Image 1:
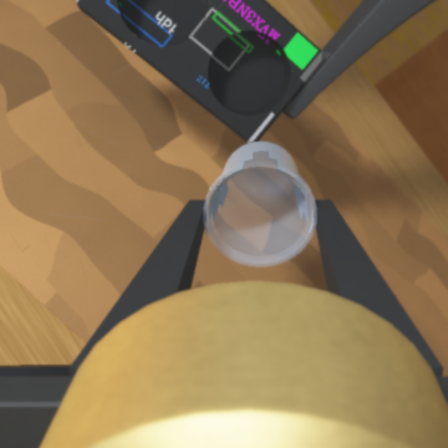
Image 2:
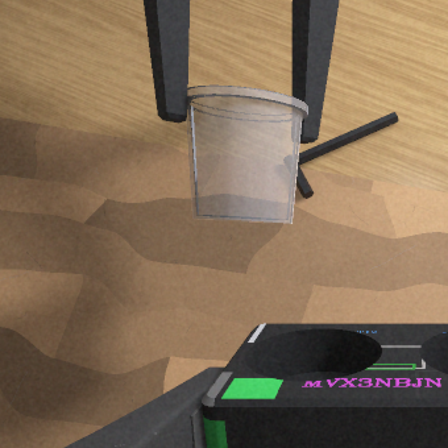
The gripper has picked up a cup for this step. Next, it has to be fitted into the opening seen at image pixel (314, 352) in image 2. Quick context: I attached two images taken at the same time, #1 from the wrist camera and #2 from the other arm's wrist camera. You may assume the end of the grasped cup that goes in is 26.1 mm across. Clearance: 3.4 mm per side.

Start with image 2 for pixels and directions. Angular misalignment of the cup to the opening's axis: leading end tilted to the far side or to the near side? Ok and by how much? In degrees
near side, 11°
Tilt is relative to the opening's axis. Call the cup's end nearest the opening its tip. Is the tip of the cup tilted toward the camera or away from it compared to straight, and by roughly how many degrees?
Toward the camera, 11°
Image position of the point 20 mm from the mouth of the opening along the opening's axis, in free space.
(310, 272)
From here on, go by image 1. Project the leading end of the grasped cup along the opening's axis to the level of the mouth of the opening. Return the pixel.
(250, 160)
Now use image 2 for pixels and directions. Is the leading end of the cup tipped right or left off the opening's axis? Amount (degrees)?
left, 5°
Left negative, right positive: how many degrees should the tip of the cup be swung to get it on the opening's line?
5°
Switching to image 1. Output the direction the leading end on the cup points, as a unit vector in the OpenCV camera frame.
[0.00, -0.31, 0.95]
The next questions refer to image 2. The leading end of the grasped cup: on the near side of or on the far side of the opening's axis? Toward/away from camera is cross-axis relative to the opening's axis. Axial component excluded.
far side
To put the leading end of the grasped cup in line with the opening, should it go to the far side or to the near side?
near side
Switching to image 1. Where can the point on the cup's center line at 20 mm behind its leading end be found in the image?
(260, 200)
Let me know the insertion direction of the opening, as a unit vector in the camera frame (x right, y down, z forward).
[-0.17, -0.19, 0.97]
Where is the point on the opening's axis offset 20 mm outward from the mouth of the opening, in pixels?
(257, 76)
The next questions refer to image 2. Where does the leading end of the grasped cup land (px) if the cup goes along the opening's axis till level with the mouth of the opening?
(251, 316)
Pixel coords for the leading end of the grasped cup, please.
(243, 221)
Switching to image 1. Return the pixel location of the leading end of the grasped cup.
(260, 177)
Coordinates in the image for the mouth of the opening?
(249, 73)
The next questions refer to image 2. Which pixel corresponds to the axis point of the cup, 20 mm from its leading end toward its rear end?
(244, 146)
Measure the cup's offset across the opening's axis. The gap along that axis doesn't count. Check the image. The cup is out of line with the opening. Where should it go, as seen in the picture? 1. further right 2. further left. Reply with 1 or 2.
1
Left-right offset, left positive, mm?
15.5 mm
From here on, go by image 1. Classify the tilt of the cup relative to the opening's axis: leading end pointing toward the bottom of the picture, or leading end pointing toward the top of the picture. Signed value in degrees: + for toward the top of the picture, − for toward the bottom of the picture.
+7
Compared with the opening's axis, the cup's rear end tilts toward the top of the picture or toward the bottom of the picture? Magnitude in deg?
down, 7°
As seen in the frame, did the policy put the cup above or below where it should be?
Below
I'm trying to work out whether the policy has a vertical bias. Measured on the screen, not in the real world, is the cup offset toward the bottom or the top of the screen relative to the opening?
Bottom
